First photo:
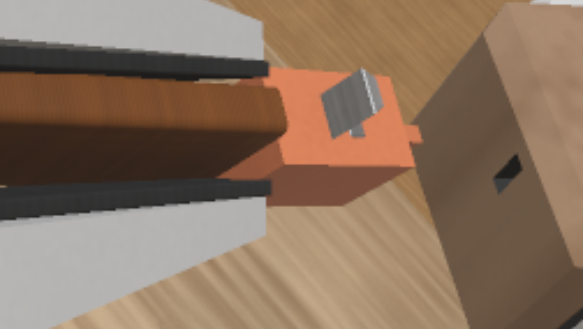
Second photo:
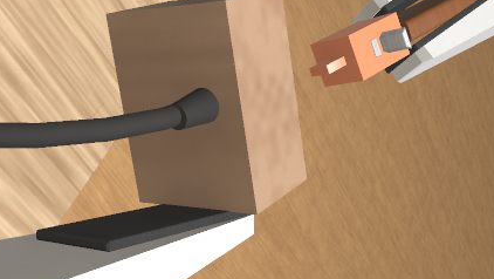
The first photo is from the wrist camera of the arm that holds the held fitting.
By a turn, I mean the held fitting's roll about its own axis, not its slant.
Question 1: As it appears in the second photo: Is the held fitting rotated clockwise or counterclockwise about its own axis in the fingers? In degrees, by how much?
22 degrees clockwise
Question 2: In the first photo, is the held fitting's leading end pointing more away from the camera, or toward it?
away
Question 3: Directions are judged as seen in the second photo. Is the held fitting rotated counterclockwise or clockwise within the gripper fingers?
clockwise
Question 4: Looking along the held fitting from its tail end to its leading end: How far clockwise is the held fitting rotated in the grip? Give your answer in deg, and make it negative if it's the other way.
-22
